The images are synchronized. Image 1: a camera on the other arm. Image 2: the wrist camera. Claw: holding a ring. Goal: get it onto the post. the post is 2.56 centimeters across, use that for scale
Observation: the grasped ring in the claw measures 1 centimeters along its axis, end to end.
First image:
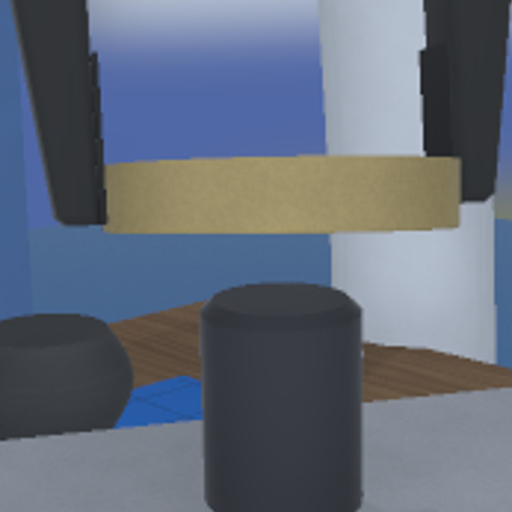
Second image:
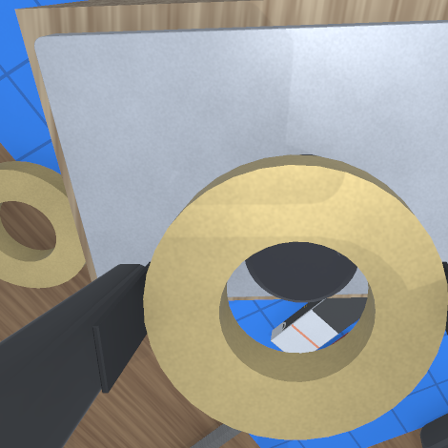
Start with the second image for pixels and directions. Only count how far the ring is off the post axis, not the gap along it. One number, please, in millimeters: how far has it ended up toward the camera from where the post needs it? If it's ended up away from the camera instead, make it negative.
-1 mm
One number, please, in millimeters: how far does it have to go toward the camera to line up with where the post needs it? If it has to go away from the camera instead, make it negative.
+1 mm
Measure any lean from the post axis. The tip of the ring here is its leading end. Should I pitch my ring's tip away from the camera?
No.
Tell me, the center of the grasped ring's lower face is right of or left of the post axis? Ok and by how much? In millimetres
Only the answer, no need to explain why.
0 mm
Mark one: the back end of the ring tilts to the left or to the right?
right
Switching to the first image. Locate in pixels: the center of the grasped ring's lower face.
(278, 229)
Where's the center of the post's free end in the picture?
(280, 297)
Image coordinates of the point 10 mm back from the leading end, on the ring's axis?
(277, 164)
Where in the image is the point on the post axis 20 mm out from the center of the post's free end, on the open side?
(278, 172)
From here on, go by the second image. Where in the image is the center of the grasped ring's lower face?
(297, 291)
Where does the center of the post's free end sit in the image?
(301, 259)
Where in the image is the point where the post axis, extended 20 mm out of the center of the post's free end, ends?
(297, 314)
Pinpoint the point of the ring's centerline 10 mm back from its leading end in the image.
(297, 314)
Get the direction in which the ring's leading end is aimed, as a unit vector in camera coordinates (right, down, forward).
[-0.04, -0.31, 0.95]
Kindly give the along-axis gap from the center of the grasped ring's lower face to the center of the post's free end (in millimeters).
11 mm
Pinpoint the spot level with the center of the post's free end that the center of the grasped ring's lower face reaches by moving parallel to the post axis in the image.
(300, 262)
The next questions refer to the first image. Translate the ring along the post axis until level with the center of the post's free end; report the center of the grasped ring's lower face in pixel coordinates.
(279, 299)
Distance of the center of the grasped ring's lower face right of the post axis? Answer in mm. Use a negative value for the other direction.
0
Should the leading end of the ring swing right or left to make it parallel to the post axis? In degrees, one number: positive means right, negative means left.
0
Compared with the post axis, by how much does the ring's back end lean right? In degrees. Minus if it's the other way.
0
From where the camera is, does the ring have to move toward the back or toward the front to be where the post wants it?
back
